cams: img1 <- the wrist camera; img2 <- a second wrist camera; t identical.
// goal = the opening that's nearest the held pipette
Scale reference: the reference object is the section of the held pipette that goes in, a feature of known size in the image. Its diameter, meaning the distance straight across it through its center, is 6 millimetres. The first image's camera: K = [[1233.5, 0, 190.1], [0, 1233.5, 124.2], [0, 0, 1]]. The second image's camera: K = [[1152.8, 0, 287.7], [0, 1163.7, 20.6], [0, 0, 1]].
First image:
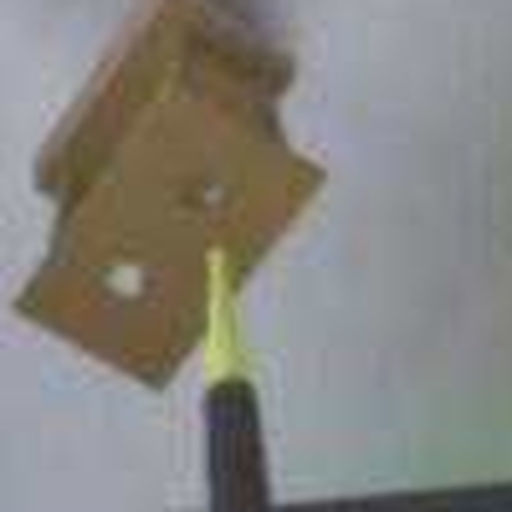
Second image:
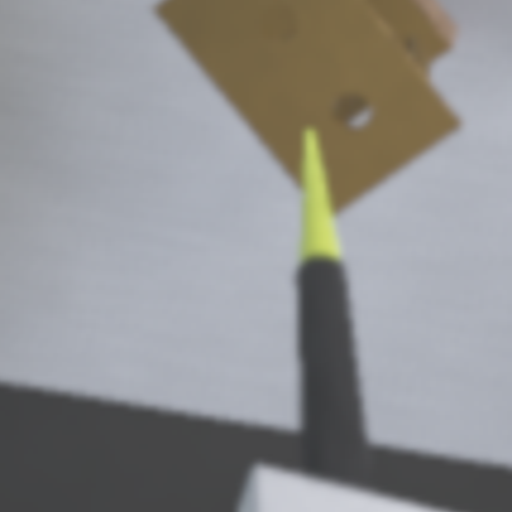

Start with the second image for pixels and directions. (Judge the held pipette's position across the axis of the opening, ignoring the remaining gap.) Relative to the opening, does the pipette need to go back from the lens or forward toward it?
Forward toward the lens, 2.2 mm.
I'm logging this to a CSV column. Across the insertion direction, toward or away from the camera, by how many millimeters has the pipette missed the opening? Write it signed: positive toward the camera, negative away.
-2.2
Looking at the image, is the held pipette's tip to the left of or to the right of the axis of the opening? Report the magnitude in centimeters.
Left, 0.66 cm
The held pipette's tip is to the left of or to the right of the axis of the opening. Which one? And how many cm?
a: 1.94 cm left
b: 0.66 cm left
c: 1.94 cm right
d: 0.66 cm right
b
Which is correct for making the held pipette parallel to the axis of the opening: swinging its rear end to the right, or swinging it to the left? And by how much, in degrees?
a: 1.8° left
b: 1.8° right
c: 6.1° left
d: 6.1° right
c
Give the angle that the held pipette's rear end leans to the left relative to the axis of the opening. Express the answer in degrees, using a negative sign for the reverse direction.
-6.1
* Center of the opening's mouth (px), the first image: [197, 191]
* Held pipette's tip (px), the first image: [217, 248]
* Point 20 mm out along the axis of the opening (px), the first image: [201, 244]
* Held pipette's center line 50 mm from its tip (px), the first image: [229, 389]
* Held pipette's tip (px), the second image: [309, 133]
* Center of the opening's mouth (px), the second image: [351, 112]
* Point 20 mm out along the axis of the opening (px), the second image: [345, 150]
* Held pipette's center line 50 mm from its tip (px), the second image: [320, 265]
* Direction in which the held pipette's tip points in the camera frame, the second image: [-0.01, -0.26, 0.97]
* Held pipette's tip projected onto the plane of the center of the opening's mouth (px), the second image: [313, 116]
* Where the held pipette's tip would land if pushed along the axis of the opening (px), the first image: [214, 224]
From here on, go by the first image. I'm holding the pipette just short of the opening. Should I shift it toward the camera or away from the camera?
I should shift it toward the camera.
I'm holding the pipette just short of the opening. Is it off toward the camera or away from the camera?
It's off away from the camera.
